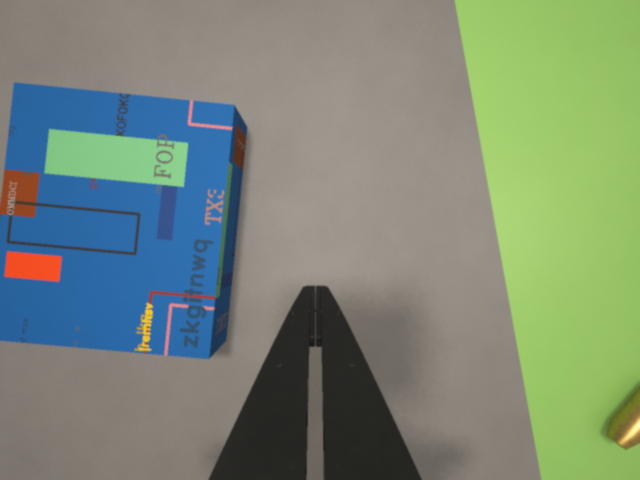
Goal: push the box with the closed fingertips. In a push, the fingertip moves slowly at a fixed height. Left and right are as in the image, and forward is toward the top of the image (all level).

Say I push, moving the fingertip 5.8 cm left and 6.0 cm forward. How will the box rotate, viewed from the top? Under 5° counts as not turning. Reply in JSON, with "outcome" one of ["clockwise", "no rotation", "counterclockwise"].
{"outcome": "counterclockwise"}
